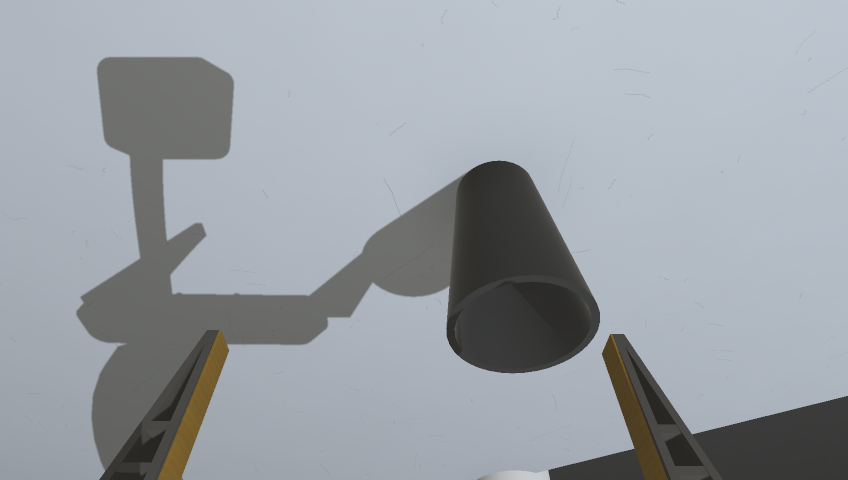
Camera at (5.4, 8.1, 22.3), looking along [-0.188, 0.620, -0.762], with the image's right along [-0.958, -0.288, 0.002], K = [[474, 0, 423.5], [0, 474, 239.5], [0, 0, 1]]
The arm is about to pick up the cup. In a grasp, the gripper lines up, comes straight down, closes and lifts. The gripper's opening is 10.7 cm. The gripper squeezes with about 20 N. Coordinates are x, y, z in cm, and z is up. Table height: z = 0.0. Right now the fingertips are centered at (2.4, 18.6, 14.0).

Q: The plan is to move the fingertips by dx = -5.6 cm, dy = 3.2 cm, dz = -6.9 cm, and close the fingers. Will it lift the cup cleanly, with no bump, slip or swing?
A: Yes

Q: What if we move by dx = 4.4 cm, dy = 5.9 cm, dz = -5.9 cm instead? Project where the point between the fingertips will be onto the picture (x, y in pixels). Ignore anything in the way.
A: (283, 294)

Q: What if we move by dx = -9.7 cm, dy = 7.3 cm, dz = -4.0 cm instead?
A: (568, 401)

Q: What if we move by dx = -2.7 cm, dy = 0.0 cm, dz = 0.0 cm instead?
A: (504, 358)

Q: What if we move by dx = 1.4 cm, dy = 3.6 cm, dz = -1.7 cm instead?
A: (350, 357)

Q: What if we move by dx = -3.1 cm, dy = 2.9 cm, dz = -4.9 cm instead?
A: (470, 300)

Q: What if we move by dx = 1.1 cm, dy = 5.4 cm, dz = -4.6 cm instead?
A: (356, 326)

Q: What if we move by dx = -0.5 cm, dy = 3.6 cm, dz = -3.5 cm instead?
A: (405, 327)

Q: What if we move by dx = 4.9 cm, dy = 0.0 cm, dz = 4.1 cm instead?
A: (172, 467)
